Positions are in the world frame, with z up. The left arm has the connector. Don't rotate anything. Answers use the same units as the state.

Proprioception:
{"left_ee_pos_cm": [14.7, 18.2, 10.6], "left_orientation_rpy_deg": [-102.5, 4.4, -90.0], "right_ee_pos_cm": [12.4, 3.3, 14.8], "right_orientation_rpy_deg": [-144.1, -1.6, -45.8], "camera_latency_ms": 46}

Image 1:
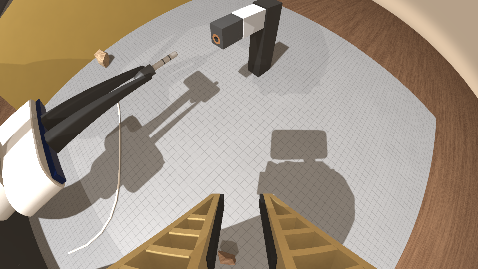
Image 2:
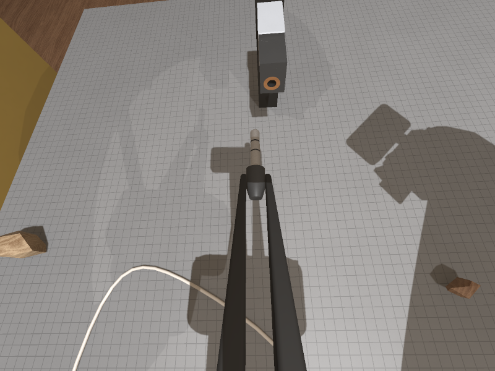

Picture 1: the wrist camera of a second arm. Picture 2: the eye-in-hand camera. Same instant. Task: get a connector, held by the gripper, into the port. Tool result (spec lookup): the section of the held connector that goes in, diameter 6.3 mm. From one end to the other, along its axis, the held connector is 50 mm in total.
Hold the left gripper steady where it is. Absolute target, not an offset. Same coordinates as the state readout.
[14.7, 18.2, 10.6]
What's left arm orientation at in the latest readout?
[-102.5, 4.4, -90.0]
